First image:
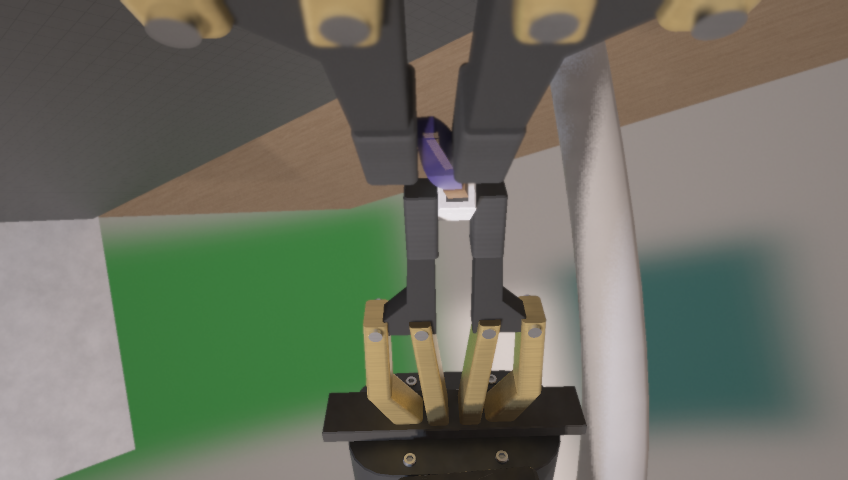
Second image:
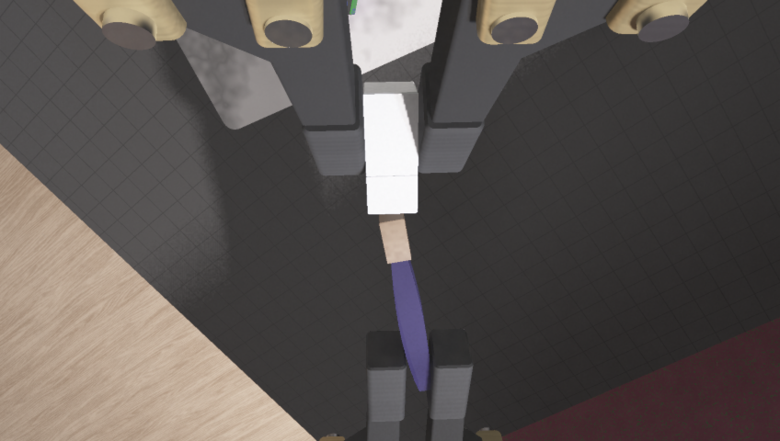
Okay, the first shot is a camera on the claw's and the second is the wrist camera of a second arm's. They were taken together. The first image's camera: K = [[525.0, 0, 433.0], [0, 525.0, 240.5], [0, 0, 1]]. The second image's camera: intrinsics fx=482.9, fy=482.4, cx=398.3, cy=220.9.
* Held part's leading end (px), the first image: (458, 188)
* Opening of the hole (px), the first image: (457, 190)
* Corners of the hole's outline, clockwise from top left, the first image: (445, 179), (467, 179), (468, 201), (446, 202)
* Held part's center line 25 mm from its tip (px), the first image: (445, 165)
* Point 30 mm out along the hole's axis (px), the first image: (464, 164)
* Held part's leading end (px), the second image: (391, 215)
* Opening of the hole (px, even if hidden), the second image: (391, 204)
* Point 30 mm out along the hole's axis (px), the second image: (393, 318)
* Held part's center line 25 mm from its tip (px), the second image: (409, 307)
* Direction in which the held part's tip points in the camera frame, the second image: [-0.16, -0.87, -0.47]
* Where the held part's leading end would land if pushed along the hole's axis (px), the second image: (390, 203)
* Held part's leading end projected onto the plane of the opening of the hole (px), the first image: (457, 189)
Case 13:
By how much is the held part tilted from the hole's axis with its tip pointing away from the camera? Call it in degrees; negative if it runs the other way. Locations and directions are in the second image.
-1
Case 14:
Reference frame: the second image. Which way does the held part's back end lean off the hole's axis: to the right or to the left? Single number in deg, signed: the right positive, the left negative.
9
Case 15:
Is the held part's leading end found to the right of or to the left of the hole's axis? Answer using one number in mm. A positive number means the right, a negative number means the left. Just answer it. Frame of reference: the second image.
-0.2
